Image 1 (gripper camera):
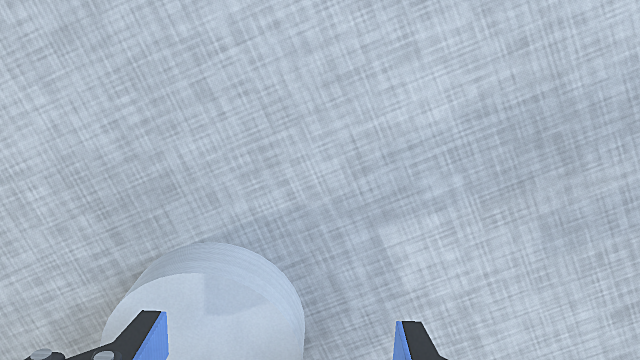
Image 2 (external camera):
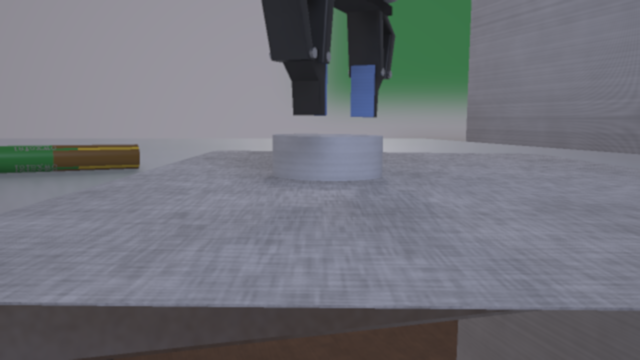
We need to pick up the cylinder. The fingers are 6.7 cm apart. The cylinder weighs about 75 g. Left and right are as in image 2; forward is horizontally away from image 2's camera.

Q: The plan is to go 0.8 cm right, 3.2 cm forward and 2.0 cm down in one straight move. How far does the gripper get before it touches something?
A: About 2.2 cm
